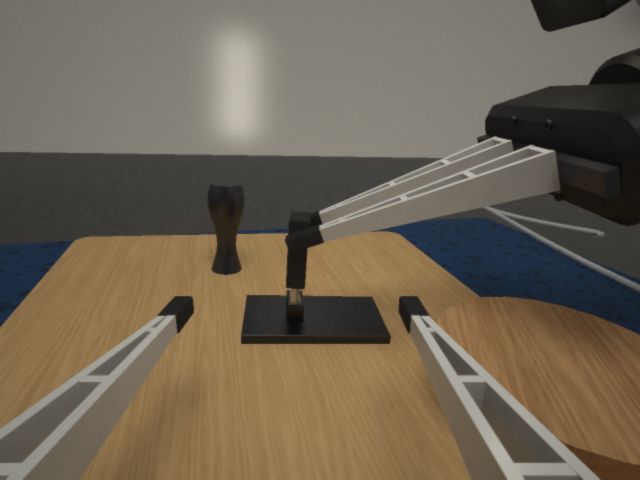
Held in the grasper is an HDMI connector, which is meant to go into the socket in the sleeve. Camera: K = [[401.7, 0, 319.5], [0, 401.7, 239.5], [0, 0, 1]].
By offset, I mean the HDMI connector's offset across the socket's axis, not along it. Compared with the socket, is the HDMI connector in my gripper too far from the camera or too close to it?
It's too close to the camera.
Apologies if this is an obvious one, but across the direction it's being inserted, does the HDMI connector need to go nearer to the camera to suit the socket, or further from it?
further
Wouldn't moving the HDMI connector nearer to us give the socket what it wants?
No
